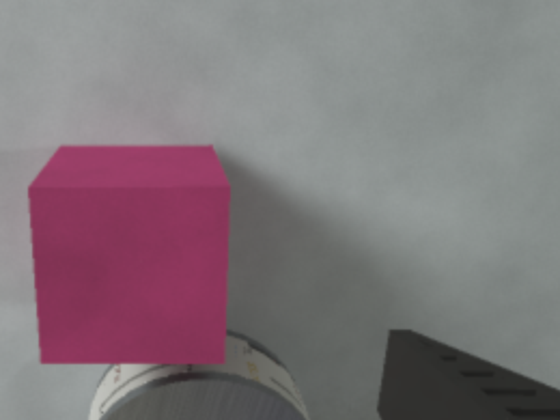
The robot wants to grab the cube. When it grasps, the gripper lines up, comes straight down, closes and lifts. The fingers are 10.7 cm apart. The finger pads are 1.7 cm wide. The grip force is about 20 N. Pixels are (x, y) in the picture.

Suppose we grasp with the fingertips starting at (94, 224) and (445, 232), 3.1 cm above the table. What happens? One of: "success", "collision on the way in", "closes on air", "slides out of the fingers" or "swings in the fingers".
collision on the way in
